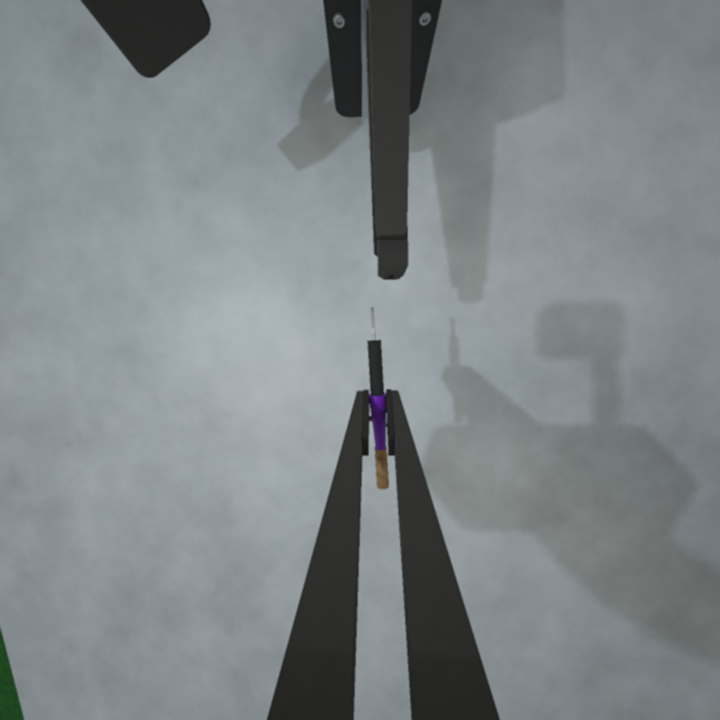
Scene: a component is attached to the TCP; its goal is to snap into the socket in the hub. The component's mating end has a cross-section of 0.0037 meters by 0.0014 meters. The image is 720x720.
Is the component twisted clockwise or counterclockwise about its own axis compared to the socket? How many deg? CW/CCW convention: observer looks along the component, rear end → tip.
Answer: Hard to tell from this view: probably between 43° clockwise and 10° counterclockwise. I'd look again from closer, or from another side.

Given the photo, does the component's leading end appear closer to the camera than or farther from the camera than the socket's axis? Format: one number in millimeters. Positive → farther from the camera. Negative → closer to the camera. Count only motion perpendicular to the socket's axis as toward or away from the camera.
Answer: 10.3

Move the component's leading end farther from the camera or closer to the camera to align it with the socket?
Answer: closer

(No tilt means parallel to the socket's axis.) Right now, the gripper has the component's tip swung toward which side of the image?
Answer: Left

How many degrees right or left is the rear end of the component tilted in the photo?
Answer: 3° right.

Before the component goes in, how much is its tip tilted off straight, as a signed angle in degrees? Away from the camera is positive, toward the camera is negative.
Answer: -3°

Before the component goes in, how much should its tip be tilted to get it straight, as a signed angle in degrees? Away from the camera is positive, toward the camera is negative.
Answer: +3°

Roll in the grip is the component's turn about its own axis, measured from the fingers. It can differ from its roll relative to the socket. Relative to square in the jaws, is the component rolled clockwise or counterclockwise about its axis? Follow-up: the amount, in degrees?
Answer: Can't tell exactly from this view: somewhere between 45° clockwise and 8° counterclockwise. A closer look or another angle would help.

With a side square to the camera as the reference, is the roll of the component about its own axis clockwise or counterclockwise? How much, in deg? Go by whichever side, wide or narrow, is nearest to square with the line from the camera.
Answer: Hard to tell from this view: somewhere between 22° clockwise and 31° counterclockwise. I'd look again from closer, or from another side.
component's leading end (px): (372, 307)
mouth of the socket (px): (391, 276)
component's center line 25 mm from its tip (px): (375, 367)
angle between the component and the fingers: 57°
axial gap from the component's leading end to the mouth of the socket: 9.6 mm
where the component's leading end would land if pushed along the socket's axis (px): (371, 284)
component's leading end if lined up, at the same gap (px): (392, 302)
